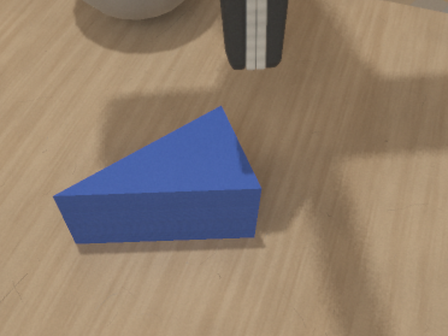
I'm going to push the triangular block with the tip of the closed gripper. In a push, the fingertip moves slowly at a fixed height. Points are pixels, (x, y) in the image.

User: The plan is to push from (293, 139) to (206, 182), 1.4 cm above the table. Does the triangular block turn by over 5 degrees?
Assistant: No
